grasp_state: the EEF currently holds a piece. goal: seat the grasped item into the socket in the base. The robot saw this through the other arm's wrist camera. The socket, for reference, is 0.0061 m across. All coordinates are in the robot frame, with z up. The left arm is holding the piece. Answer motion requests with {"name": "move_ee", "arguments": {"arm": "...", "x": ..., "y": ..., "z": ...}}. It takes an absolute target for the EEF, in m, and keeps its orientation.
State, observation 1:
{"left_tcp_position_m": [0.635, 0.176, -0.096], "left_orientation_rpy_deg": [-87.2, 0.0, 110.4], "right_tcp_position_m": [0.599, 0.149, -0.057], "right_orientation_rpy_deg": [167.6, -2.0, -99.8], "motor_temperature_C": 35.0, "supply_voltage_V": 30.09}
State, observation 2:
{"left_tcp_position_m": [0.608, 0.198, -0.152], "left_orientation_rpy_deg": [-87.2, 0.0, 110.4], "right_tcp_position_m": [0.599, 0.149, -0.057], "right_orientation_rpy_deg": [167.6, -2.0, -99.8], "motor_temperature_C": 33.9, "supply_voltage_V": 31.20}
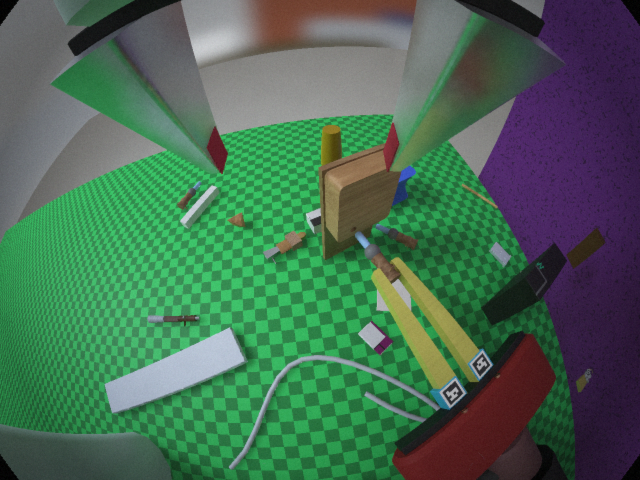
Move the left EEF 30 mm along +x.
{"name": "move_ee", "arguments": {"arm": "left", "x": 0.638, "y": 0.198, "z": -0.152}}
